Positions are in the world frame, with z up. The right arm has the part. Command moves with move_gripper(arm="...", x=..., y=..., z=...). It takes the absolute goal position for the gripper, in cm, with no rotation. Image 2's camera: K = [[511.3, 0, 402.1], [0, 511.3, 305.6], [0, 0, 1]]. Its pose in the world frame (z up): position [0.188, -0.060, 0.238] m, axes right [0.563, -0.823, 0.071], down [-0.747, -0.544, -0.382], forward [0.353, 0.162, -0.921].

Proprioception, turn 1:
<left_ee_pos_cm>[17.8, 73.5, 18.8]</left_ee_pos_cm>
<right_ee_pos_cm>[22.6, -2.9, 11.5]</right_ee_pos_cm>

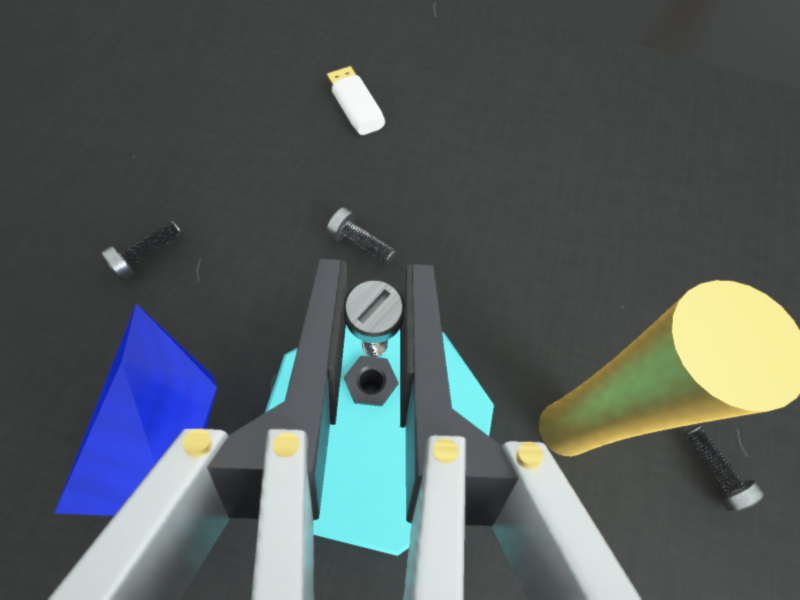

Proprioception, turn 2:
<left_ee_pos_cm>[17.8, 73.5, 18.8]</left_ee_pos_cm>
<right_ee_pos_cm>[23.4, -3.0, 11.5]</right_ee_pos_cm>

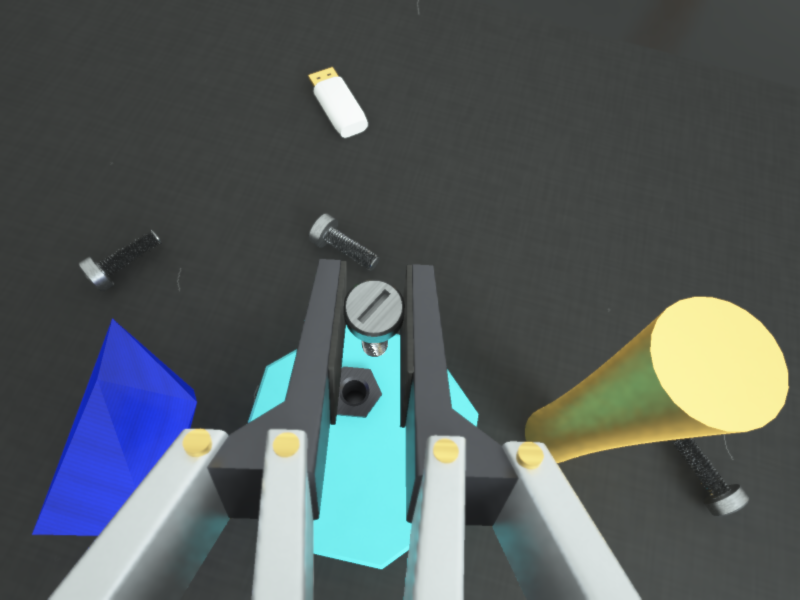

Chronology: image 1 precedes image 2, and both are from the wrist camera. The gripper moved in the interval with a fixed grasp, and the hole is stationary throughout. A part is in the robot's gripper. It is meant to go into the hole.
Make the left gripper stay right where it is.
move_gripper(arm="left", x=17.8, y=73.5, z=18.8)
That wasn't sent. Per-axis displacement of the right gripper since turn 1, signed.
[0.8, -0.1, 0.0]
